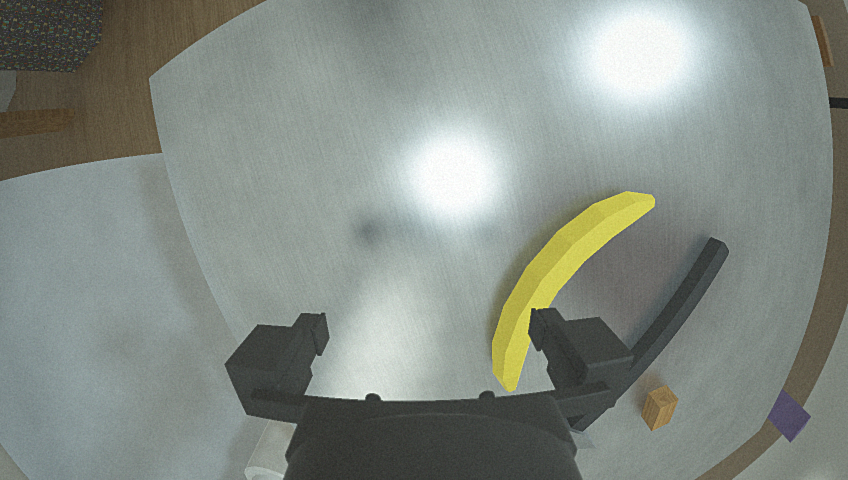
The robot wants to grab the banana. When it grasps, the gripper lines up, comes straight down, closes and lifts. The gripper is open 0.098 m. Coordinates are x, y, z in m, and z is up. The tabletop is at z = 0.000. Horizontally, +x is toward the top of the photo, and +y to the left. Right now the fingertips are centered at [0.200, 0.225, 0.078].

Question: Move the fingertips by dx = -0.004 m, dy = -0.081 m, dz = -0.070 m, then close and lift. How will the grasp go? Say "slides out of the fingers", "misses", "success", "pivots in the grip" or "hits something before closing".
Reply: success

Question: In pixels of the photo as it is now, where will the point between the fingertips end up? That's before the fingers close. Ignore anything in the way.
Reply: [540, 275]

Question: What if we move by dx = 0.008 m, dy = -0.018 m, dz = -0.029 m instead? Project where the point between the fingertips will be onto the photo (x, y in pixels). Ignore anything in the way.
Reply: [460, 285]

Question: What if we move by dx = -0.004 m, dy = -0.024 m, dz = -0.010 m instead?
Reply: [475, 321]

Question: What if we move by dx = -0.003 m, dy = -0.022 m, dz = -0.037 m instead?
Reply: [465, 296]

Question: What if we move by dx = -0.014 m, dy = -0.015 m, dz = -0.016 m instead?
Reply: [455, 332]

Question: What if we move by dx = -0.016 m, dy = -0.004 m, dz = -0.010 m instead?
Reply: [435, 341]

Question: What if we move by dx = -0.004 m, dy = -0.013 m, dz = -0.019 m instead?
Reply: [452, 312]

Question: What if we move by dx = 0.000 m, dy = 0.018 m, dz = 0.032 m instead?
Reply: [381, 368]
